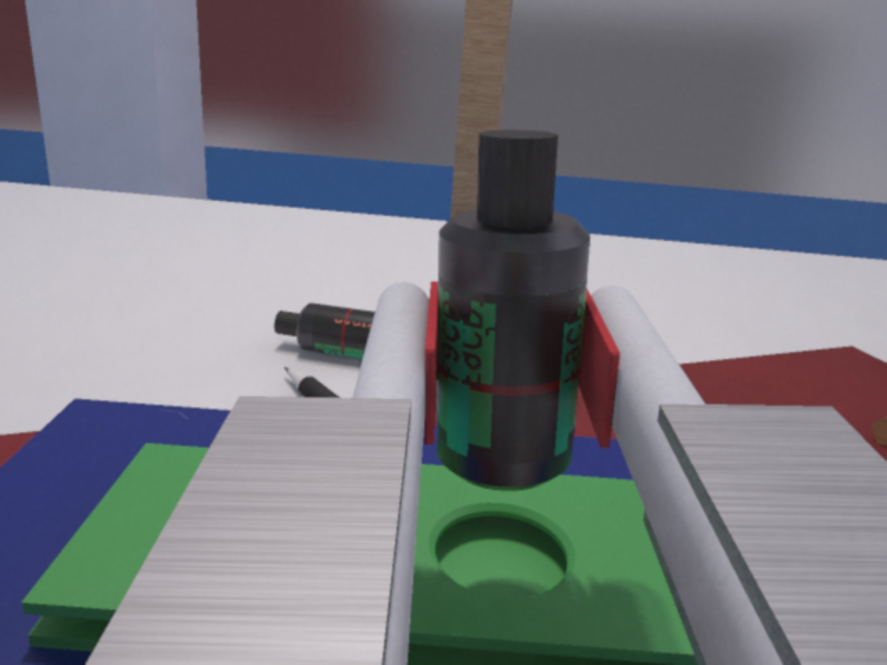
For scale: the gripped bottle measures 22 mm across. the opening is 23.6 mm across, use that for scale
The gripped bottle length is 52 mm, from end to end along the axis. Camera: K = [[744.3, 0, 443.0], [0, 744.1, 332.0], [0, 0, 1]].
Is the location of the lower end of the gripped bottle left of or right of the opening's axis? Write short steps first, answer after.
Leading end at [503, 460], opening at [501, 546]
Gap along the axis ≈ 19.2 mm
Pushed straight in, it lands at [492, 555]
Its miss has a component of 8.0 px left
Scale that way ≈ 5.74 px/mm
Offset = 8.0 / 5.74 = 1.4 mm
Answer: left
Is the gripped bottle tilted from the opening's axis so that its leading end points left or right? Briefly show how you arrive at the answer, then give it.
Leading end at [503, 460]
50 mm back along its center line: [517, 148]
If it were straight, that would be at [538, 150]
The difference has a component of 21.0 px left
At about 7.23 px/mm, that's 21.0 / 7.23 = 2.9 mm
Its upper end leans asin(2.9 / 50) = 3° that way, so its leading end points right
Answer: right
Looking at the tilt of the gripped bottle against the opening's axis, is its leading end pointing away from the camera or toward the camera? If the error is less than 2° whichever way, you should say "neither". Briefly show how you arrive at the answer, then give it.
If it were straight, the gripped bottle would be seen about 58° from end-on
It's seen about 59° from end-on
Its upper end leans 59 - 58 = 1° away from the camera, so its leading end points toward the camera
Answer: neither
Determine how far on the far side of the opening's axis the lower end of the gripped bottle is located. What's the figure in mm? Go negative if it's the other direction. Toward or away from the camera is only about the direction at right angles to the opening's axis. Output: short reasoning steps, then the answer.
Leading end at [503, 460], opening at [501, 546]
Gap along the axis ≈ 19.2 mm
Pushed straight in, it lands at [492, 555]
Its miss has a component of 10.3 px toward the camera
Scale that way ≈ 3.67 px/mm
Offset = 10.3 / 3.67 = 2.8 mm
Answer: -2.8
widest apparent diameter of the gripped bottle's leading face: 110 px
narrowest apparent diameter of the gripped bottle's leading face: 57 px
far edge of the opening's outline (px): [506, 507]
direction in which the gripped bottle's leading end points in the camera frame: [-0.01, 0.93, 0.36]
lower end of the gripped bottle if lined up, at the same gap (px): [512, 452]
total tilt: 3°
